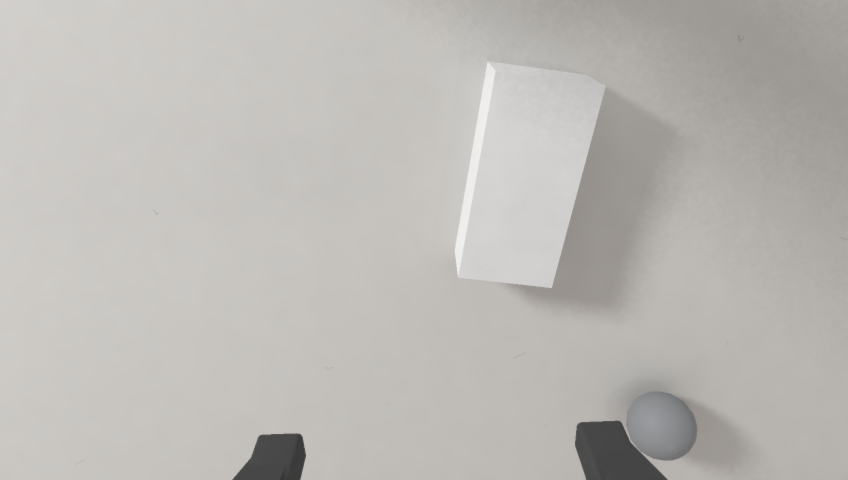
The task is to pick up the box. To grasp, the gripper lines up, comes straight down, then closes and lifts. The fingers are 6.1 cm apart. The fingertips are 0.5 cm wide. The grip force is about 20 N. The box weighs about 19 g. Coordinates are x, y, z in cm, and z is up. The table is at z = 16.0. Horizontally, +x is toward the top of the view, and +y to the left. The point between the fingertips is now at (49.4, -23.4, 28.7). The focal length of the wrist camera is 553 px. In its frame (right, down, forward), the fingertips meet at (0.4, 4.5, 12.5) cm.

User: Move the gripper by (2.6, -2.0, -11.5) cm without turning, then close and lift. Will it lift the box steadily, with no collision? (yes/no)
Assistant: no

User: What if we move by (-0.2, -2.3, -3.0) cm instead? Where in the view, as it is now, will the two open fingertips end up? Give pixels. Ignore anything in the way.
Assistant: (410, 364) and (631, 355)

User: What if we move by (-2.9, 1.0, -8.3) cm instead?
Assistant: (325, 334) and (484, 328)

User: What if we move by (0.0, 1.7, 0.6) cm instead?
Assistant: (218, 467) and (502, 456)

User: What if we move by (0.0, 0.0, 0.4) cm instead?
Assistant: (301, 458) and (579, 447)

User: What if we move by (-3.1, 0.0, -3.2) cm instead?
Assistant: (333, 439) and (536, 431)

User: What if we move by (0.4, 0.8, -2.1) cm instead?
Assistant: (289, 369) and (526, 360)

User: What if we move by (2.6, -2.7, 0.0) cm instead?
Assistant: (424, 350) and (722, 338)
